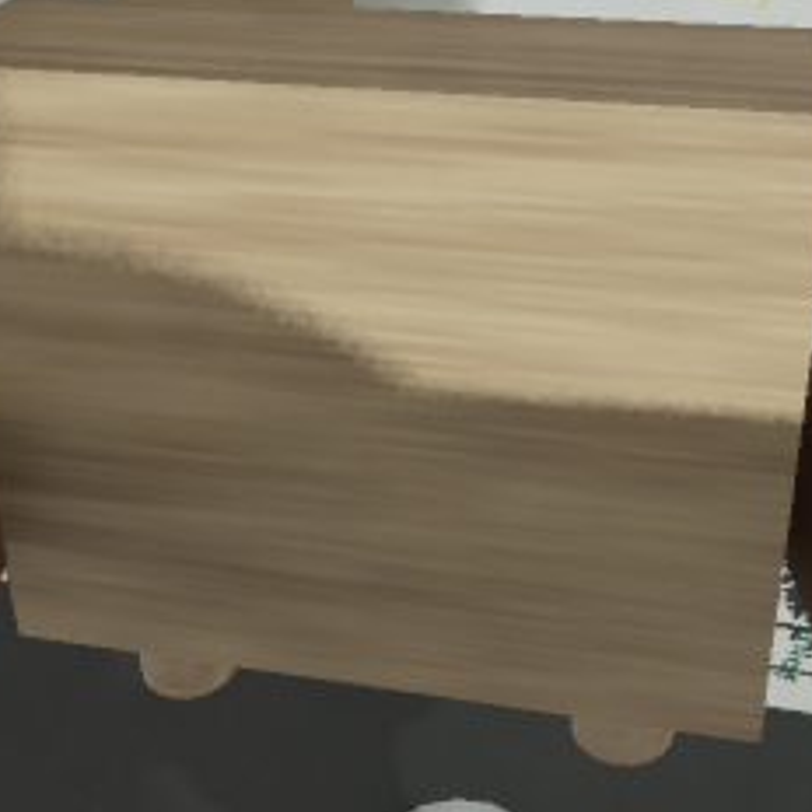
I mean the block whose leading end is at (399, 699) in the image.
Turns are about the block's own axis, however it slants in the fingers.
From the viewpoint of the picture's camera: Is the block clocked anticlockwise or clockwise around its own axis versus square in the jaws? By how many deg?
14 degrees clockwise
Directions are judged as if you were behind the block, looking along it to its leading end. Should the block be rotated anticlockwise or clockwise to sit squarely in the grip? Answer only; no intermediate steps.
Anticlockwise
